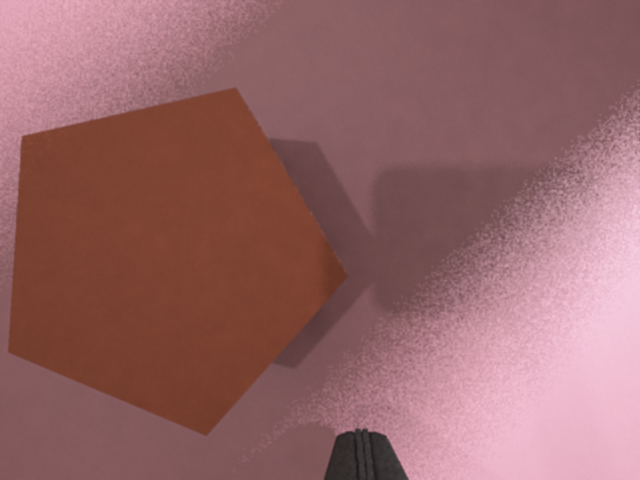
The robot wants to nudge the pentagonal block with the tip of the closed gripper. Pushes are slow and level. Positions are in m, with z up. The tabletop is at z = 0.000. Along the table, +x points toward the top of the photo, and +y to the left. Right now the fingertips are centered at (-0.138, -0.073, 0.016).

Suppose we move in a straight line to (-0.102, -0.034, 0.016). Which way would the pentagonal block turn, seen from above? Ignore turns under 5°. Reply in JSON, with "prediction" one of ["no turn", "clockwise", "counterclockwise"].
{"prediction": "clockwise"}

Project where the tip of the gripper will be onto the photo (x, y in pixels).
(195, 293)

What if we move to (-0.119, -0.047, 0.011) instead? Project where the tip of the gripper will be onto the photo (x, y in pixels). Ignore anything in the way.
(254, 359)

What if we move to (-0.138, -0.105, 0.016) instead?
(496, 445)

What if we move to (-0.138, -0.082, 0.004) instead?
(390, 420)
